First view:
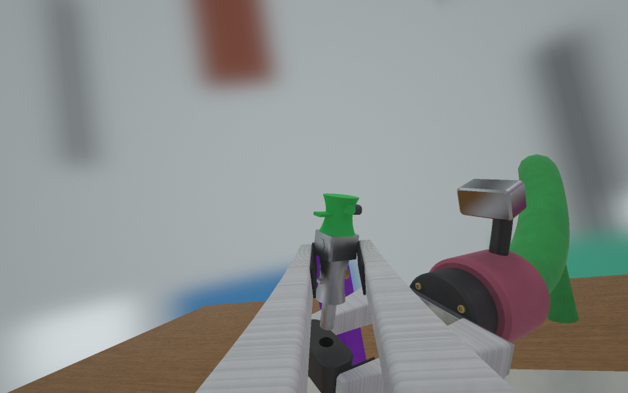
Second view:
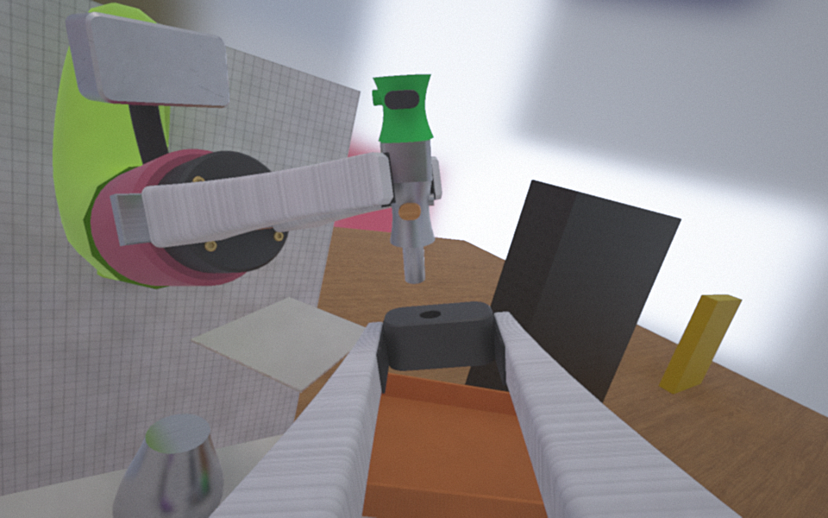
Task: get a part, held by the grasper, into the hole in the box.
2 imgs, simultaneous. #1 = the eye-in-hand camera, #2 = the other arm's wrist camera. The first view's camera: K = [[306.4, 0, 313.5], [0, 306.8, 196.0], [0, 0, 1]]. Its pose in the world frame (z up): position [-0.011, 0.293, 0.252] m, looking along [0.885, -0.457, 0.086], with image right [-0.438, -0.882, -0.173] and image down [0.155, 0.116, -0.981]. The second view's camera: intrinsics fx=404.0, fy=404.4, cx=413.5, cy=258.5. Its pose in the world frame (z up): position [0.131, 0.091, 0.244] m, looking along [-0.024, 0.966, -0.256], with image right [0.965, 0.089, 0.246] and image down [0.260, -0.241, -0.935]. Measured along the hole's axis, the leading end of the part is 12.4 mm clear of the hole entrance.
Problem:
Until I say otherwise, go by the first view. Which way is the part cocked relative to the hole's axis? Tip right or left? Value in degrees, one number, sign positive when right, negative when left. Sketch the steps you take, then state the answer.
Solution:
Tip at (326, 326)
50 mm back along its center line: (337, 227)
If it were straight, that would be at (326, 230)
The difference has a component of 11.5 px right
At about 2.14 px/mm, that's 11.5 / 2.14 = 5.4 mm
Its rear end leans asin(5.4 / 50) = 6° that way, so its tip points left
So: -6
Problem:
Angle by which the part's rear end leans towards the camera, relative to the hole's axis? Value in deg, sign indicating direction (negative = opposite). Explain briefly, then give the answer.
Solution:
Tip at (326, 326)
50 mm back along its center line: (337, 227)
If it were straight, that would be at (326, 230)
The difference has a component of 4.2 px away from the camera
At about 0.69 px/mm, that's 4.2 / 0.69 = 6.1 mm
Its rear end leans asin(6.1 / 50) = 7° that way, so its tip points towards the camera
So: -7
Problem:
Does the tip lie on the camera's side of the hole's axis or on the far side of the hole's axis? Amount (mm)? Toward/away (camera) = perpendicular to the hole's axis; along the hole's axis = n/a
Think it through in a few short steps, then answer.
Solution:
The first view: tip at (326, 326), hole at (326, 341)
The second view: tip at (415, 279), hole at (430, 314)
Let g be the gap along the axis, d the offset away from the first view's camera, and s the offset to the right in the first view
s ≈ 0.4 mm
In the first view it looks 6.7 mm out along the axis: 0.79 g + 0.62 d = 6.7
In the second view it looks 12.4 mm out along the axis: 0.93 g - 0.21 d - 0.3 s = 12.4
Solving: g = 12.3 mm, d = -4.9 mm
So: 4.9 mm to the camera's side
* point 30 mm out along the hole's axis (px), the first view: (325, 289)
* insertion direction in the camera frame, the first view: [0.01, 0.98, 0.22]
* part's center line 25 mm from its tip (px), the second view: (410, 210)
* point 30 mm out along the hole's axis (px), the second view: (422, 230)
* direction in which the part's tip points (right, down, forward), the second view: [0.06, 0.92, 0.38]
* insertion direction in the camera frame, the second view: [0.10, 0.97, 0.23]
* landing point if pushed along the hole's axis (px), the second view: (418, 312)
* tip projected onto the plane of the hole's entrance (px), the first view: (326, 348)
